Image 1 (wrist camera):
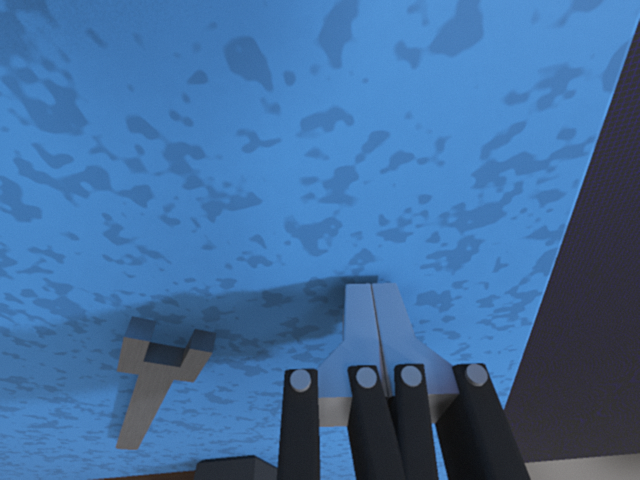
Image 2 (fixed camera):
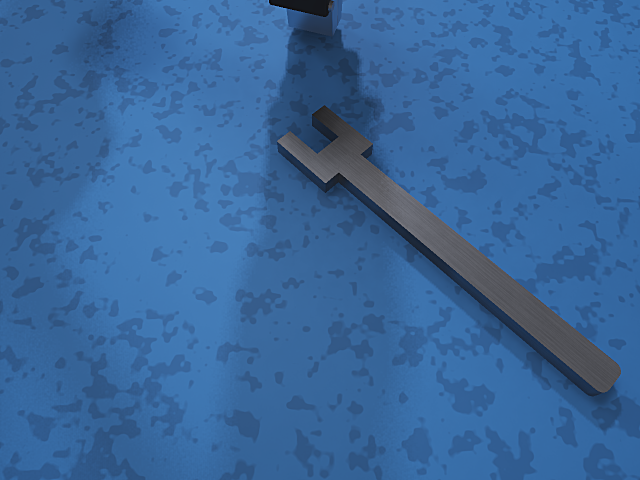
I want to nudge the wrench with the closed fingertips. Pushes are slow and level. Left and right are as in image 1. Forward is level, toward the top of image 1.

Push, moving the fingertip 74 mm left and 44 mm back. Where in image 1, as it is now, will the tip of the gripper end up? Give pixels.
[175, 369]

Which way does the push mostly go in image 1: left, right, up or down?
left

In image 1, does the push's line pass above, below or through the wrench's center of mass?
Above it

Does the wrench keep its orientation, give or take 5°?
No

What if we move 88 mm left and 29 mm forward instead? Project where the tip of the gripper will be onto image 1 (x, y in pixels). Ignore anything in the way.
[28, 250]
